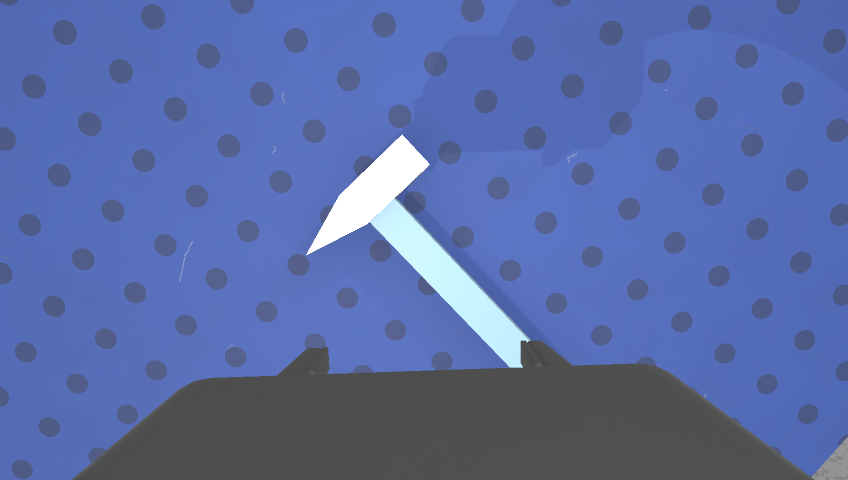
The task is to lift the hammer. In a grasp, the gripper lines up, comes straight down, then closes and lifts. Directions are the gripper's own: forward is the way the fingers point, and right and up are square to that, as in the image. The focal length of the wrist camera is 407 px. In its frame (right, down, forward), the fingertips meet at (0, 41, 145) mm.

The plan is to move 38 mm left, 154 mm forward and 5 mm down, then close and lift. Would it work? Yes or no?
No

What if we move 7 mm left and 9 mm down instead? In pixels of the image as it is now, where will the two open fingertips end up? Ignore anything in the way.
(311, 383) and (500, 377)

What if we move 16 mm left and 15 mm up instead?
(281, 318) and (475, 312)

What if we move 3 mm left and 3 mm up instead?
(320, 348) and (511, 342)

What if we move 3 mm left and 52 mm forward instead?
(346, 313) and (487, 308)
